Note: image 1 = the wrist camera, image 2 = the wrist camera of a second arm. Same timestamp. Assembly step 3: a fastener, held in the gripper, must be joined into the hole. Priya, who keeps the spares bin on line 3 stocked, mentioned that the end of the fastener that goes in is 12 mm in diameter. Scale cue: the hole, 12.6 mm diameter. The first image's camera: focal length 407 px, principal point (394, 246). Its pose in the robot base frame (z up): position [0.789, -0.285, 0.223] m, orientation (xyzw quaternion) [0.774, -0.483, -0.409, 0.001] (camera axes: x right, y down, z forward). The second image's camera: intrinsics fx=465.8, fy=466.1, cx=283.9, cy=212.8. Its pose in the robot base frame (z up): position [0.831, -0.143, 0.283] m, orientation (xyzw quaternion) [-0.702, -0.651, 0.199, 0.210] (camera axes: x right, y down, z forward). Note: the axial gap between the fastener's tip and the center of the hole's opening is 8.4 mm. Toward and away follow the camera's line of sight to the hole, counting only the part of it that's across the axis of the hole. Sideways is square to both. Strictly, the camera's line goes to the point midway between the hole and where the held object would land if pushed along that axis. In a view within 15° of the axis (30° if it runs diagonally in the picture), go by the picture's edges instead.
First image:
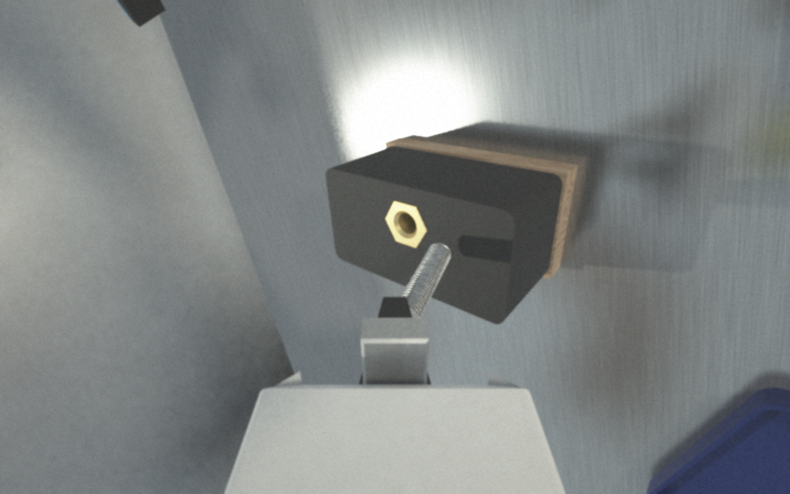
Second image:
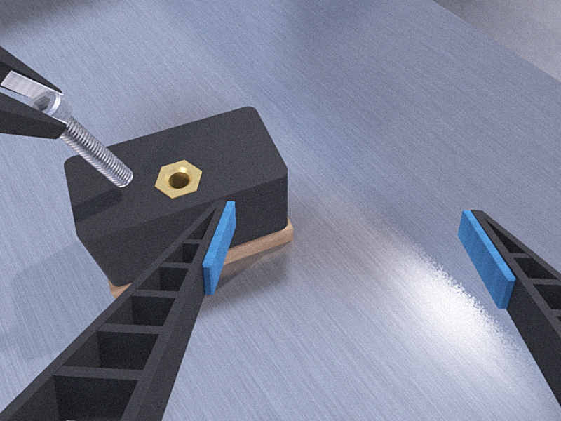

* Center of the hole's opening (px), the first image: (405, 224)
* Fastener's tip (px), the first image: (440, 252)
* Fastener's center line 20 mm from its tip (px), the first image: (428, 274)
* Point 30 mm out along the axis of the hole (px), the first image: (368, 246)
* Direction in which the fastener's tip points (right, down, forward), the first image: [0.36, -0.49, 0.79]
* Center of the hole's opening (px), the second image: (178, 178)
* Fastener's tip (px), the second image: (124, 178)
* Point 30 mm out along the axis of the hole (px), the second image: (167, 143)
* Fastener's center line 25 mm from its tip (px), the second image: (96, 153)
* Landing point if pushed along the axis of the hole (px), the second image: (128, 187)
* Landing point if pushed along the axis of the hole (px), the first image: (449, 246)
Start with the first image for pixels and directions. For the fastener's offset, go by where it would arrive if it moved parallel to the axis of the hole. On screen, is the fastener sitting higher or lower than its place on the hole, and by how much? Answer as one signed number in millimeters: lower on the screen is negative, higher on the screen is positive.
-22.2 mm
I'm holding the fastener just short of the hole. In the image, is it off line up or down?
down
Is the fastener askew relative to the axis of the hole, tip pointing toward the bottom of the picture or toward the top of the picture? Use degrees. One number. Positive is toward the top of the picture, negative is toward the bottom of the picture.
+13
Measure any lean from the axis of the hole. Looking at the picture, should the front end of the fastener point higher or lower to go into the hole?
lower
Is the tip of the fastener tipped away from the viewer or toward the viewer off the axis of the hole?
Away
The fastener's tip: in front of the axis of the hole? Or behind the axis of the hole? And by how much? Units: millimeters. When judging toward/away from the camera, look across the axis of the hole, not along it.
In front, 18.5 mm
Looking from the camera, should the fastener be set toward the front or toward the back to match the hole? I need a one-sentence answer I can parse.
It should be set toward the back.
